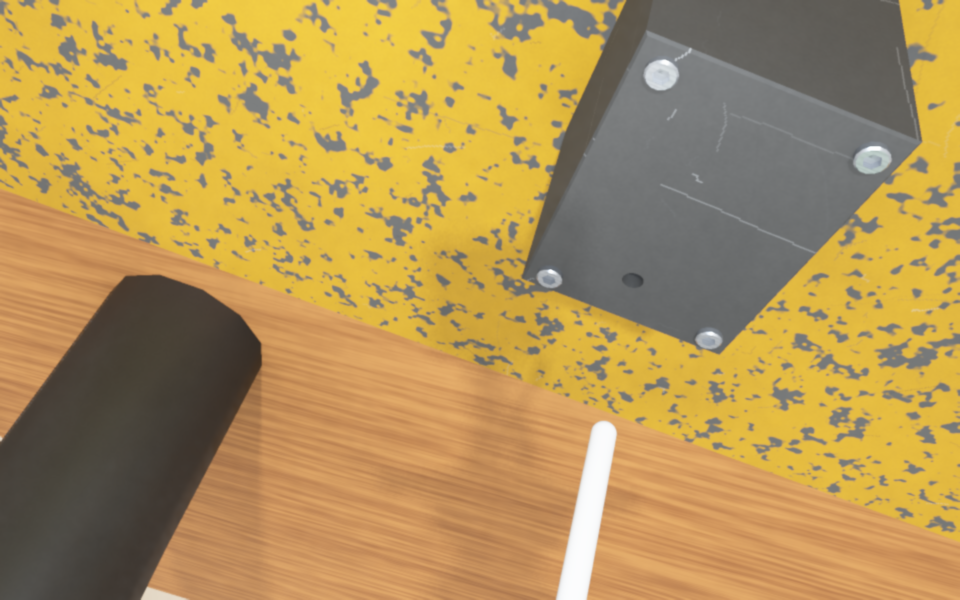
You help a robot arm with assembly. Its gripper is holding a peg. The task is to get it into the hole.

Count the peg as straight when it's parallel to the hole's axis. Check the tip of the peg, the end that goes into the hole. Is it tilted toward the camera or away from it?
Away from it

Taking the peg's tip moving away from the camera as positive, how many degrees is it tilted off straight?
2.7°

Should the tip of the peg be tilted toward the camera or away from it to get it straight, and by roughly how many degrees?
Toward the camera, 2.7°

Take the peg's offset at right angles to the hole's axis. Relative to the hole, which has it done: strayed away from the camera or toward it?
toward

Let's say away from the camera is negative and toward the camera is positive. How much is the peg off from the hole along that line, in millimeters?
+9.7 mm

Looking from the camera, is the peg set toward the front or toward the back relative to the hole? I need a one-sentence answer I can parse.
It is set toward the front.
